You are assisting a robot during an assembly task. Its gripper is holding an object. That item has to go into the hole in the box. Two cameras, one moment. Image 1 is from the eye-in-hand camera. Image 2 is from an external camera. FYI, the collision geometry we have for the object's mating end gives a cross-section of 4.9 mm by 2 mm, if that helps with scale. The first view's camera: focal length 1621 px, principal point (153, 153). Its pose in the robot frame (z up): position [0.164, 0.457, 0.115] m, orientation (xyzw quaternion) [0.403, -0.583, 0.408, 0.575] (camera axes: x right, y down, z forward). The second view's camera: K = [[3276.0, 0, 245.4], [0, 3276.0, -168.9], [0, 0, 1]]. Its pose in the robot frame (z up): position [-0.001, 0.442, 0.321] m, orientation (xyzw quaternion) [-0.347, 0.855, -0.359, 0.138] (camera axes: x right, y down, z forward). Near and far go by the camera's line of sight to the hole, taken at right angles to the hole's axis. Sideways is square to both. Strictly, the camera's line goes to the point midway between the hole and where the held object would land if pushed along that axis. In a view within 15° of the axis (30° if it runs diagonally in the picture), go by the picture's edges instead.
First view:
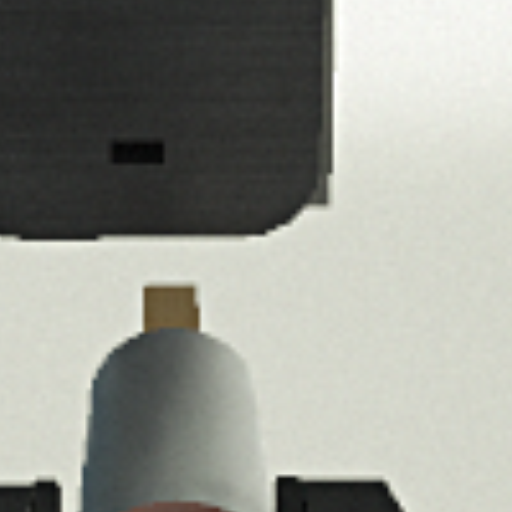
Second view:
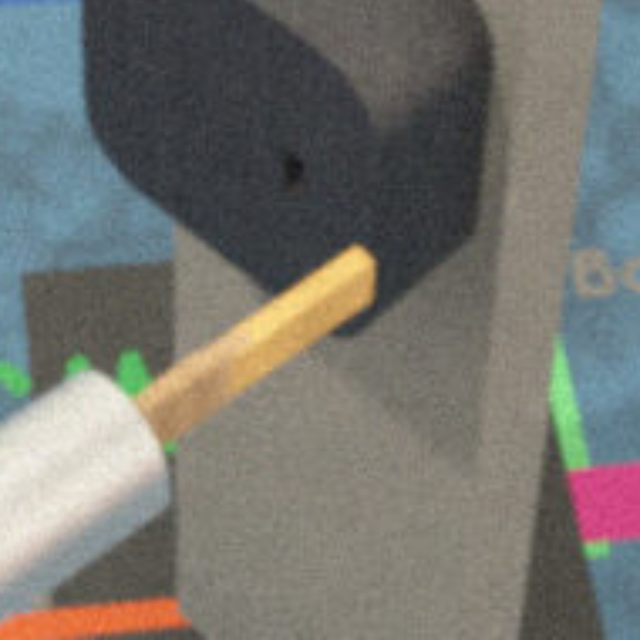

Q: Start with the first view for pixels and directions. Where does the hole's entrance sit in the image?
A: (137, 152)
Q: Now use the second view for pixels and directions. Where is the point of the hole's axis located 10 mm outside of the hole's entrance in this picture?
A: (208, 244)
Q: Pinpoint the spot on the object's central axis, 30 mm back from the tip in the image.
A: (64, 479)
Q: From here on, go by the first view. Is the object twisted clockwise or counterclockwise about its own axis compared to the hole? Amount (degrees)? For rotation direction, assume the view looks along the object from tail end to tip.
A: 0.0 deg
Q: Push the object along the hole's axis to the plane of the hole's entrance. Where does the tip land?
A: (170, 272)
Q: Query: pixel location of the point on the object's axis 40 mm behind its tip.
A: (174, 484)
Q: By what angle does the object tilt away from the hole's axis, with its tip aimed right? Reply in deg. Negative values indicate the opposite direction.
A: 0.1
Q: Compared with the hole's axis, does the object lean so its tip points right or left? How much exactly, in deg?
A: Right, 0.1 deg
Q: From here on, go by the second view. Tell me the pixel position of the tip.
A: (365, 272)
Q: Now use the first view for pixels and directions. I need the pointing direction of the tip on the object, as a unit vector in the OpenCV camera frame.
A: [0.00, -0.25, 0.97]
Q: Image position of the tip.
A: (170, 294)
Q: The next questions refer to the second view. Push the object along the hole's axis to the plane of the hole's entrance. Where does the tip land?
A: (407, 236)
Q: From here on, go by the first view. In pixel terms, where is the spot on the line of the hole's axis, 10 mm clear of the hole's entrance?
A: (136, 191)
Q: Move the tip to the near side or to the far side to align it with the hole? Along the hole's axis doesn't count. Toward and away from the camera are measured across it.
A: Near side
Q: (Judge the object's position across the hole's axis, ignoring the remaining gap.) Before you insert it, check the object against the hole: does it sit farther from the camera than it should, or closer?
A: Farther
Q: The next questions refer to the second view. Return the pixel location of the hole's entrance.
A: (293, 175)
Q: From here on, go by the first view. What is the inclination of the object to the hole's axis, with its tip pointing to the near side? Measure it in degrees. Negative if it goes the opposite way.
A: -5.8
